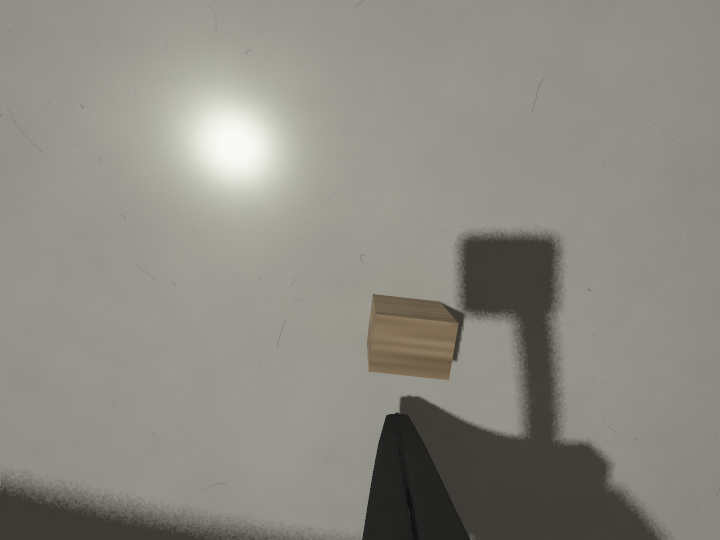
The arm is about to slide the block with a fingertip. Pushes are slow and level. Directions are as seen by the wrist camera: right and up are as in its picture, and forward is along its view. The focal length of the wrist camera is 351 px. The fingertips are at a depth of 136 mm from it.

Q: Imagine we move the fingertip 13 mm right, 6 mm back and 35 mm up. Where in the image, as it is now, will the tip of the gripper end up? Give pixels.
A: [434, 333]

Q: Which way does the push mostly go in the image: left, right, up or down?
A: up

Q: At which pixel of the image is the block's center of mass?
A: [407, 333]

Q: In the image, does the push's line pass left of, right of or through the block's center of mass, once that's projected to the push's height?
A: Right of it

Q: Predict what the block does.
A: It slides, and turns counterclockwise by about 45° (seen from above).

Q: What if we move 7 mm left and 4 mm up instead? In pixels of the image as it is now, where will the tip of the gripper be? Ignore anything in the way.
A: [377, 411]

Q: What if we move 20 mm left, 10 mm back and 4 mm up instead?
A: [344, 421]

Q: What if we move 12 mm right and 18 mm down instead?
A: [428, 467]
